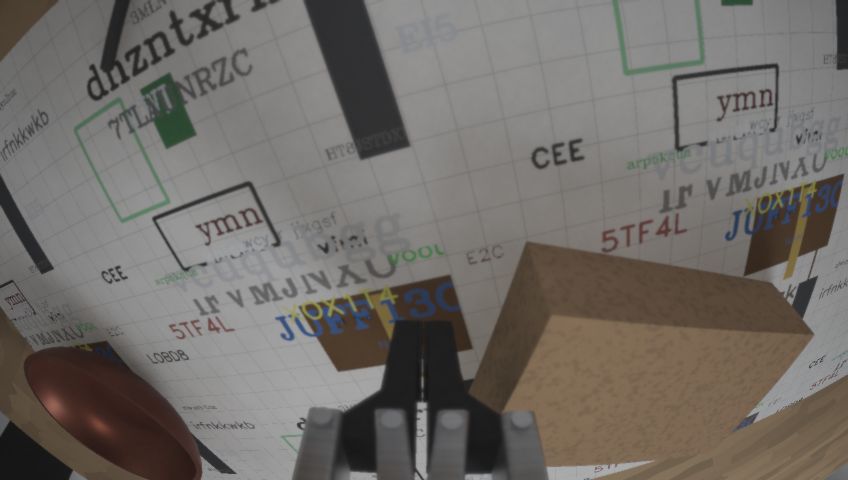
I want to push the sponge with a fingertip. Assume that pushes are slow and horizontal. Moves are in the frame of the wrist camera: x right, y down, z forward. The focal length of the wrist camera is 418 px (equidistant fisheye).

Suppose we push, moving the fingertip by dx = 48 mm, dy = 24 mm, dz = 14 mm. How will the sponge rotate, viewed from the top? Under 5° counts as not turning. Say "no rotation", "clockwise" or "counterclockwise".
counterclockwise

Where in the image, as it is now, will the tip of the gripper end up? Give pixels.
(561, 394)

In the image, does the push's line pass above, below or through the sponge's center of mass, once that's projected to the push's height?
Below it

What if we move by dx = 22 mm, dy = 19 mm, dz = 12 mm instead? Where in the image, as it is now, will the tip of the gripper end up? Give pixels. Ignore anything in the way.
(489, 387)

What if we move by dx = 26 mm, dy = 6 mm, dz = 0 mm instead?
(512, 361)

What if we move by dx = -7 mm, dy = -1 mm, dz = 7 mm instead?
(399, 333)

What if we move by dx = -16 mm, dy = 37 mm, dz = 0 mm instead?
(372, 454)
